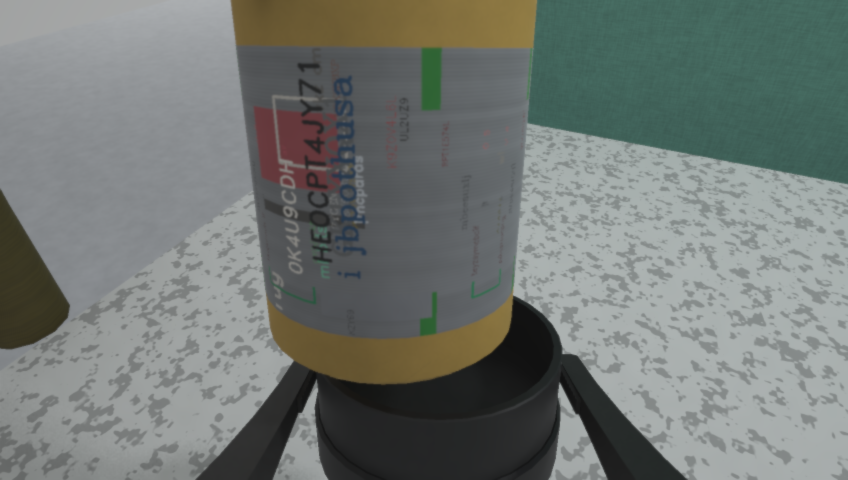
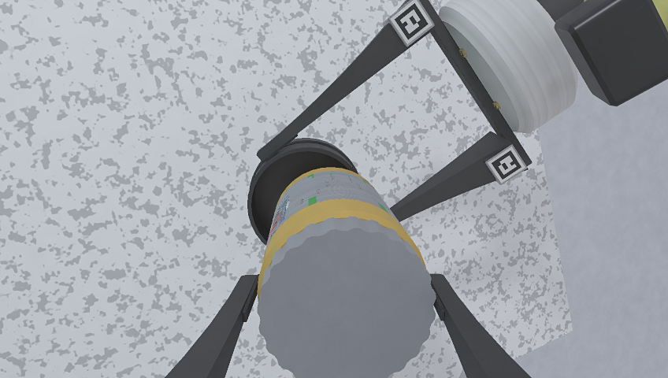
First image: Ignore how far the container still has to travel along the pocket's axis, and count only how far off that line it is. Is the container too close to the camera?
Yes.

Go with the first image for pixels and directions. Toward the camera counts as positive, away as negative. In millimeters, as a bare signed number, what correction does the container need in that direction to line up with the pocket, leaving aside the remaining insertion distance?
-6

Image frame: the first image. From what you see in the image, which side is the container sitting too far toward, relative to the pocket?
The left
